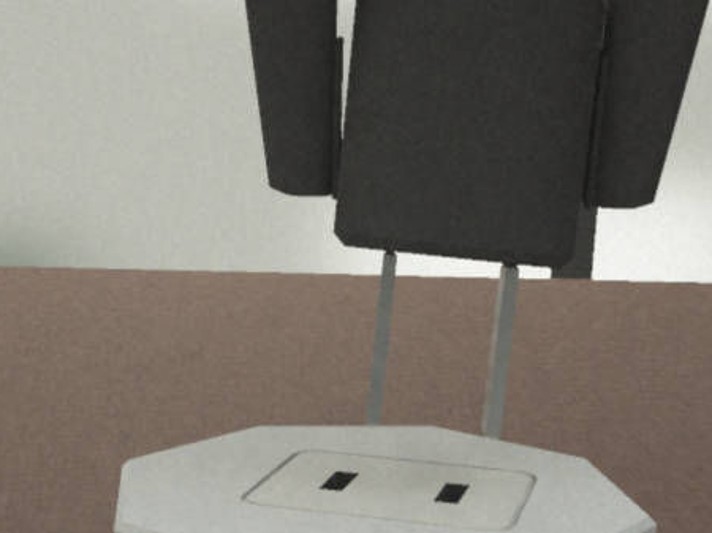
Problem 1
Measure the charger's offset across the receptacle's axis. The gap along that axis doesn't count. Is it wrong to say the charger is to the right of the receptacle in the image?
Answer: No

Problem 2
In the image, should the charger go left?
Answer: Yes

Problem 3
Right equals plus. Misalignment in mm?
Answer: 3.6 mm

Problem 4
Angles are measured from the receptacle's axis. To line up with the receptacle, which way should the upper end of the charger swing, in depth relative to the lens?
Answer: Toward the lens

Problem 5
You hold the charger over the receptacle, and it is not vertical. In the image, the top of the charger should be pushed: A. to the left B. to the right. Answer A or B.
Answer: A

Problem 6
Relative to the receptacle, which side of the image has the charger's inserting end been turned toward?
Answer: Left
